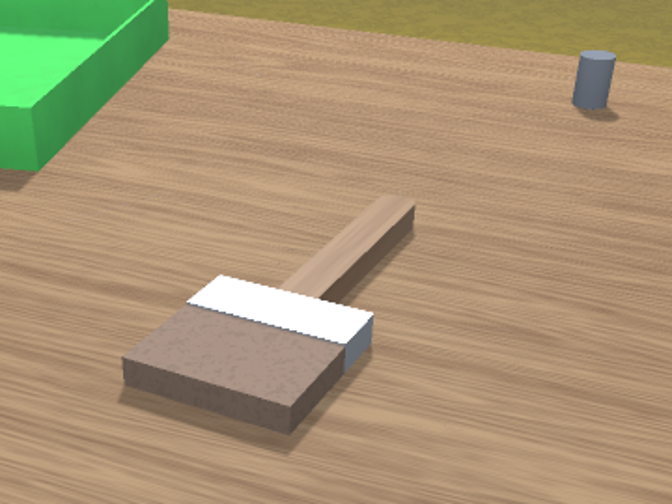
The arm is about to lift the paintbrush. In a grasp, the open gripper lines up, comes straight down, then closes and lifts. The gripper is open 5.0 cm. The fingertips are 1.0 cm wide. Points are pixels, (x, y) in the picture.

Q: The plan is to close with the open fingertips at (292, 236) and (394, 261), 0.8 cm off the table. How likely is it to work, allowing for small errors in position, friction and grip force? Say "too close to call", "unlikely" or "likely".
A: likely
